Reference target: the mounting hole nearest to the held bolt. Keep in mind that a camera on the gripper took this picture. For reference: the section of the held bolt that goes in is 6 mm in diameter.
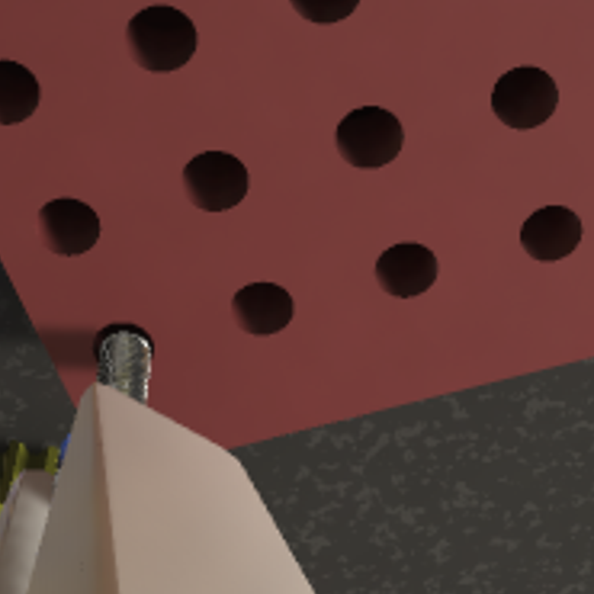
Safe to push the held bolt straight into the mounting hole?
Yes. It's lined up and straight, so guide it straight in.
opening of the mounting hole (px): (123, 348)
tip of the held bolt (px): (125, 351)
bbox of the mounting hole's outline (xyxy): [92, 322, 154, 373]
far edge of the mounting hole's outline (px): (120, 373)
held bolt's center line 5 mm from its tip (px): (122, 376)
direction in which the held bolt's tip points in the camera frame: [0.00, -0.66, 0.75]
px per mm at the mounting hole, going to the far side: 7.1
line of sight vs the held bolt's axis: 35°
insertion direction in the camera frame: [0.00, -0.66, 0.75]
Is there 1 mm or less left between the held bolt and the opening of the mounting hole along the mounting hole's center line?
yes
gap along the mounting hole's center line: 0.2 mm
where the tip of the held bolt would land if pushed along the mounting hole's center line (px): (125, 351)
